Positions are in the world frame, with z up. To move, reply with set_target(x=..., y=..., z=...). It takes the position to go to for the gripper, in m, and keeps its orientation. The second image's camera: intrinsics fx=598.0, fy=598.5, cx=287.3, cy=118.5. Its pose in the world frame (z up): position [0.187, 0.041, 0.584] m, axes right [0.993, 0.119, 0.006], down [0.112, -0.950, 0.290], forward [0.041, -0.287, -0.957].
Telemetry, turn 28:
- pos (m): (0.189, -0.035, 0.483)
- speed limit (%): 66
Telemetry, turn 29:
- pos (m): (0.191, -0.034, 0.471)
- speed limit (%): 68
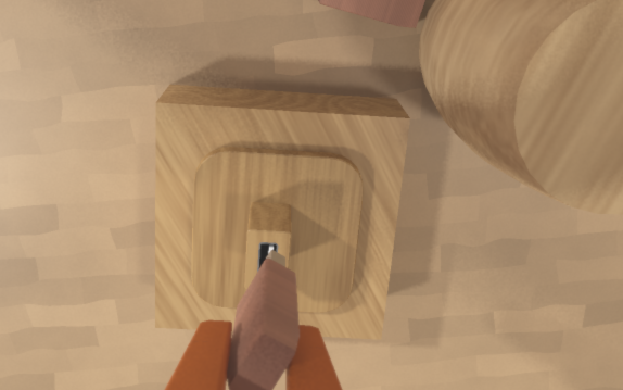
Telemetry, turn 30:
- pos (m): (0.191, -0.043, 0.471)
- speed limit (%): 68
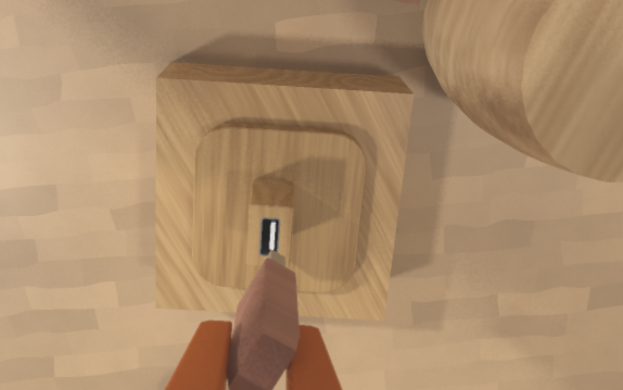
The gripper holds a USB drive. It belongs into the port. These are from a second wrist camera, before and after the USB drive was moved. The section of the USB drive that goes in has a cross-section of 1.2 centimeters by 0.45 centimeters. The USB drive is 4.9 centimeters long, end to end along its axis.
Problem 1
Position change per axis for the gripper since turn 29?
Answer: (0.000, -0.009, 0.000)
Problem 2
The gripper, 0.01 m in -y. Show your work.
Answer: Now at (0.191, -0.043, 0.471)
Move by (0.000, -0.010, 0.000)
x: 0.191 + 0.000 = 0.191
y: -0.043 - 0.010 = -0.053
z: 0.471 + 0.000 = 0.471
=> set_target(x=0.191, y=-0.053, z=0.471)
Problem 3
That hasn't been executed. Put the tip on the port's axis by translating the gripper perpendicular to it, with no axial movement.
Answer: set_target(x=0.191, y=-0.048, z=0.471)
